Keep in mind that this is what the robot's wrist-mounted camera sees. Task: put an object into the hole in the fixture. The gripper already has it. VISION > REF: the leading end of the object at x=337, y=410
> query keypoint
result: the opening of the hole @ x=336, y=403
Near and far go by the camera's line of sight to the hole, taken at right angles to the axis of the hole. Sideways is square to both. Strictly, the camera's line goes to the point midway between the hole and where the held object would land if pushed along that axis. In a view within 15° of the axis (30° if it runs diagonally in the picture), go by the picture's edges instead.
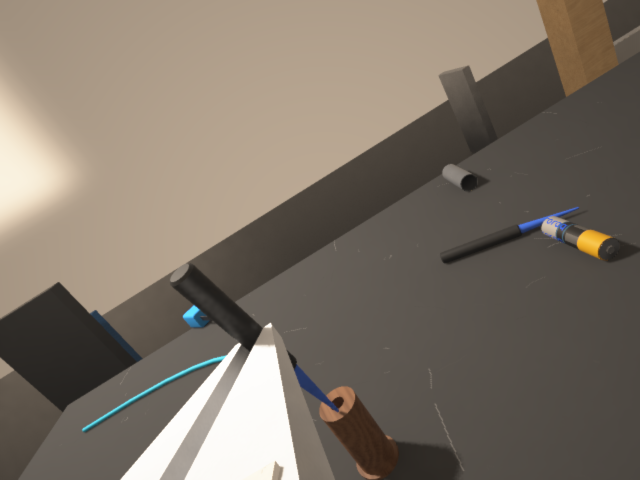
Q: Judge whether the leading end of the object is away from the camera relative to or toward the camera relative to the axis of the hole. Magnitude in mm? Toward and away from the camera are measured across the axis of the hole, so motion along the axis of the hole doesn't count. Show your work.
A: Bottom at x=337, y=410, hole at x=336, y=403
Gap along the axis ≈ 0.9 mm
Pushed straight in, it lands at x=338, y=412
Its miss has a component of 7.9 px toward the camera
Scale that way ≈ 1.44 px/mm
Offset = 7.9 / 1.44 = 5.5 mm
Answer: 5.5 mm toward

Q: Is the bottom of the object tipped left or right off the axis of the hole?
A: Right

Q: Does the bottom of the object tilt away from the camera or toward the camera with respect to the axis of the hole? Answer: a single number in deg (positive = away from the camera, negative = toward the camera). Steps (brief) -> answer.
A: If it were straight, the object would be seen about 50° from end-on
It's seen about 40° from end-on
Its upper end leans 50 - 40 = 10° toward the camera, so its bottom points away from the camera
Answer: 10
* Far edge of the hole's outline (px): x=333, y=399
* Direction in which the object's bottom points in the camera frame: [0.51, 0.67, 0.54]
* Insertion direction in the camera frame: [0.50, 0.79, 0.35]
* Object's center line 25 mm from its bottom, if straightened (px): x=310, y=374
